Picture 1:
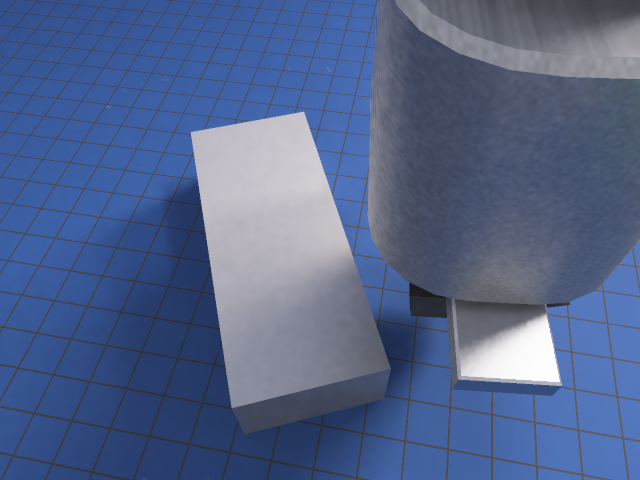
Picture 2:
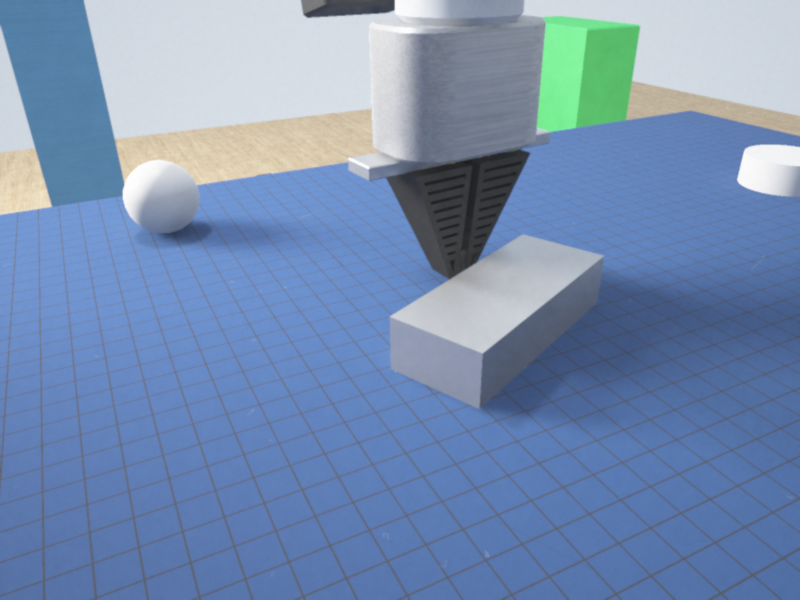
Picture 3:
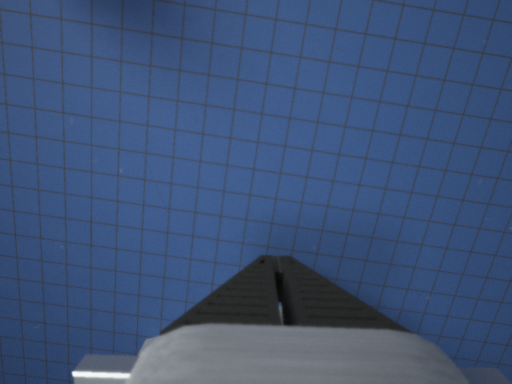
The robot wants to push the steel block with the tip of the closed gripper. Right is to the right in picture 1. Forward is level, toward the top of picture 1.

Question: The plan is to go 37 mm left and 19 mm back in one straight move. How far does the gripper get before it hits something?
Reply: About 12 mm
